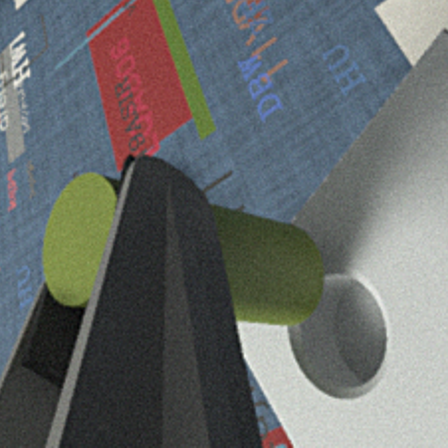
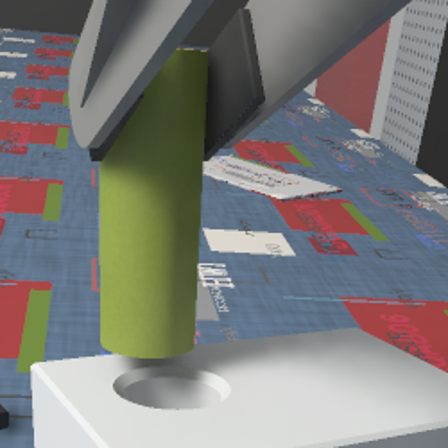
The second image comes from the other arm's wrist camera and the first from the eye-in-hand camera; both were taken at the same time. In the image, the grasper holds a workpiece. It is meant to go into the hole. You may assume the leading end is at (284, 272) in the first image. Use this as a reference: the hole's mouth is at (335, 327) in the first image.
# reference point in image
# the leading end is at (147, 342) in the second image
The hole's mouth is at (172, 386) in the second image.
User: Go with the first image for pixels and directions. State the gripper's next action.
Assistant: Shift the workpiece 9 mm down in the image and 10 mm toward the camera. Then guide it straight in.

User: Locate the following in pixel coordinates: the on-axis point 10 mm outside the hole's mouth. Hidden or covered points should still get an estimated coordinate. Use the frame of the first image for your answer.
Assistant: (308, 325)

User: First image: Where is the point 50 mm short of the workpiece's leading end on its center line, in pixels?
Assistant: (115, 242)

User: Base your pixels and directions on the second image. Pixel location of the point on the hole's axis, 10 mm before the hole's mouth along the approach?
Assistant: (173, 341)

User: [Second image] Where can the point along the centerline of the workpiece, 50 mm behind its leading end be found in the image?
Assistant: (153, 94)

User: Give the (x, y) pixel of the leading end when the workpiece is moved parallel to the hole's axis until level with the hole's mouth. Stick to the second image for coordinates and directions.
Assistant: (147, 365)

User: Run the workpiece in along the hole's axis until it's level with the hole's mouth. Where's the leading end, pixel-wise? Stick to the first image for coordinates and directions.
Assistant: (298, 275)
